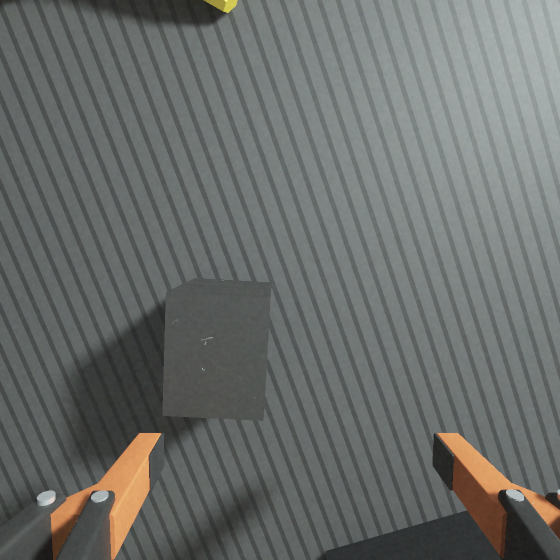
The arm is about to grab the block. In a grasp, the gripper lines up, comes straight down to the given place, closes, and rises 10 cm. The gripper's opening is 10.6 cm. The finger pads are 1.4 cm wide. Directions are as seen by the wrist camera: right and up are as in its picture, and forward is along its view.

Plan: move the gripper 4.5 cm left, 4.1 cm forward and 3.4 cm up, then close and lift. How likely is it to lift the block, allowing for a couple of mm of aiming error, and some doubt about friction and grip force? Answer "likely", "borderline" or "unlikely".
likely

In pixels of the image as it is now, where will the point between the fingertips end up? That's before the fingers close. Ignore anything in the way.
(205, 344)

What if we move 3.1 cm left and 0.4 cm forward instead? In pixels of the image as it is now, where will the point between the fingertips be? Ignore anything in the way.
(221, 444)

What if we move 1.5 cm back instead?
(301, 467)

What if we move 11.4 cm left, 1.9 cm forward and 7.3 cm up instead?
(39, 265)

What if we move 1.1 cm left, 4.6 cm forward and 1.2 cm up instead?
(272, 386)

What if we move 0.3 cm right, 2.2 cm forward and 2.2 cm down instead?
(303, 478)

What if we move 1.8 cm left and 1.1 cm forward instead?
(254, 438)

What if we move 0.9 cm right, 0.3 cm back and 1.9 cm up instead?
(321, 403)

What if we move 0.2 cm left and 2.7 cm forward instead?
(291, 424)
